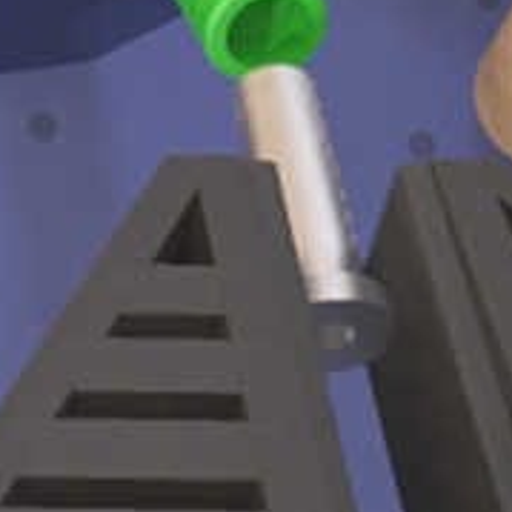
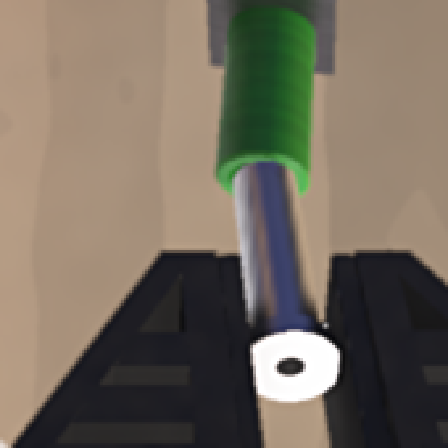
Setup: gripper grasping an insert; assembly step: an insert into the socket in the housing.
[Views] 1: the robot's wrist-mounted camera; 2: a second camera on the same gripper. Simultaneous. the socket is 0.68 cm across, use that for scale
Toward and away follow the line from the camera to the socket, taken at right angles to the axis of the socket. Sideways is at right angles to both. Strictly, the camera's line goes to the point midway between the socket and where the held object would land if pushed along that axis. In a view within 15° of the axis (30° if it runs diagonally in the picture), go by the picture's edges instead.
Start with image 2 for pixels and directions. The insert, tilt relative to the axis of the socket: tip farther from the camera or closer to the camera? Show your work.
If it were straight, the insert would be seen about 59° from end-on
It's seen about 47° from end-on
Its back end leans 59 - 47 = 12° closer to the camera, so its tip points farther from the camera
Final answer: farther

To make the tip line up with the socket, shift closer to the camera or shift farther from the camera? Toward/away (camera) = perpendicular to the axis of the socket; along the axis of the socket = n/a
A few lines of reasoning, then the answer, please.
Image 2: tip at [264, 183], socket at [261, 181]
Image 1: tip at [273, 94], socket at [268, 31]
Let g be the gap along the axis, d the offset away from image 2's camera, and s the offset to the right in image 2
s ≈ 0.3 mm
In image 2 it looks 0.2 mm out along the axis: 0.86 g + 0.52 d = 0.2
In image 1 it looks 4.1 mm out along the axis: 0.64 g - 0.65 d - 0.4 s = 4.1
Solving: g = 2.6 mm, d = -3.9 mm
Final answer: farther

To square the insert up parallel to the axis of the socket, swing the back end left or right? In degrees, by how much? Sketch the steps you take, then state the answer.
Tip at [264, 183]
20 mm back along its center line: [289, 359]
If it were straight, that would be at [251, 386]
The difference has a component of 36.0 px right
At about 11.5 px/mm, that's 36.0 / 11.5 = 3.1 mm
Its back end leans asin(3.1 / 20) = 9° that way, so its tip points left
Final answer: 9 degrees left
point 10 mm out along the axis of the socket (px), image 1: [320, 110]
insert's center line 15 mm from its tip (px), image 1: [313, 262]
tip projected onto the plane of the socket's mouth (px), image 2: [265, 160]
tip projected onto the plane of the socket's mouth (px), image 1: [261, 74]

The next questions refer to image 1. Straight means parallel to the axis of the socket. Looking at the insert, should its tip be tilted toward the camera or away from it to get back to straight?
away

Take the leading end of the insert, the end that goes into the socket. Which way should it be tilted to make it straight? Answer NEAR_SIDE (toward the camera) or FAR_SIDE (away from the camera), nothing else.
FAR_SIDE
